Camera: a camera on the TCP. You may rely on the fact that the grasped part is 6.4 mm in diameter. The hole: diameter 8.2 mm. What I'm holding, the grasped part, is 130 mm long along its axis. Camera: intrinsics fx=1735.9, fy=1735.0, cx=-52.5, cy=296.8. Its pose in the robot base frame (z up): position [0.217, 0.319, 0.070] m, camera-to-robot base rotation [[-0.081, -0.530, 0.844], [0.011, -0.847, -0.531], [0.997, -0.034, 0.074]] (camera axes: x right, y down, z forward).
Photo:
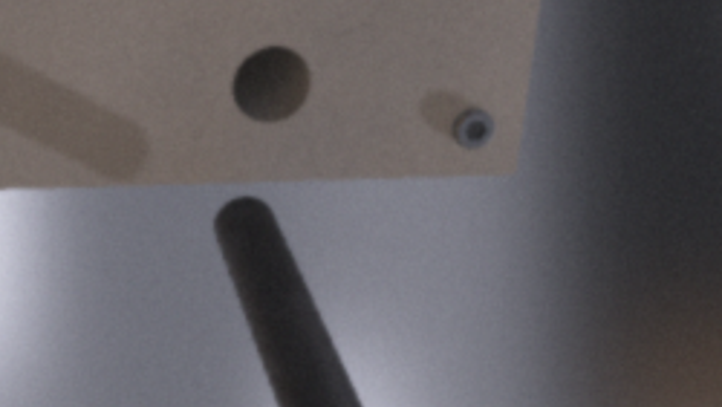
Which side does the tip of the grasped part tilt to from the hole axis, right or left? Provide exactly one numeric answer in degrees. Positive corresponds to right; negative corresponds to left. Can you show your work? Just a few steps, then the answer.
Tip at (244, 225)
30 mm back along its center line: (297, 353)
If it were straight, that would be at (324, 351)
The difference has a component of 27.2 px left
At about 11.14 px/mm, that's 27.2 / 11.14 = 2.4 mm
Its rear end leans asin(2.4 / 30) = 5° that way, so its tip points right
Answer: +5

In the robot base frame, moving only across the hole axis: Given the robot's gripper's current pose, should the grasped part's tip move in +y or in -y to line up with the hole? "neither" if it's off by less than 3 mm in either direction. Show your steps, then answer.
Move right ≈ 2.8 mm, along [0.00, 0.00, 1.00]
Move down in the image ≈ -13.9 mm, along [-0.14, -0.99, 0.00]
y: 2.8 × 0.0 + -13.9 × -0.99 = 13.8 mm
Answer: +y

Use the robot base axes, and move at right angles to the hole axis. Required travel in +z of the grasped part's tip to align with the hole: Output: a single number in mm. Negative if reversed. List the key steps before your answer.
Move right ≈ 2.8 mm, along [0.00, 0.00, 1.00]
Move down in the image ≈ -13.9 mm, along [-0.14, -0.99, 0.00]
z: 2.8 × 1.0 + -13.9 × 0.0 = 2.8 mm
Answer: +2.8

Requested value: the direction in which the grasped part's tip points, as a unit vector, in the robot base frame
[0.99, -0.13, 0.08]

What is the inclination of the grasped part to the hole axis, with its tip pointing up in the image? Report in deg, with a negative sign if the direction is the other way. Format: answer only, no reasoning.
0

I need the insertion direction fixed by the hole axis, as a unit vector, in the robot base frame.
[0.99, -0.14, 0.00]

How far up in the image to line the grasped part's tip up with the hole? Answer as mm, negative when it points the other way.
+13.9

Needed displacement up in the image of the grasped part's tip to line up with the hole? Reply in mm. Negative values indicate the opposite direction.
+13.9

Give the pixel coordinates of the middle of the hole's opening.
(271, 84)

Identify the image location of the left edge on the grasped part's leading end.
(213, 225)

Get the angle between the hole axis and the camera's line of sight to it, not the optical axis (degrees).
23°

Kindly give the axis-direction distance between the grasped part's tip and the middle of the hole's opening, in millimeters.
3.8 mm

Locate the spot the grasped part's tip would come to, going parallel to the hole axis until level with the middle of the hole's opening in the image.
(235, 211)
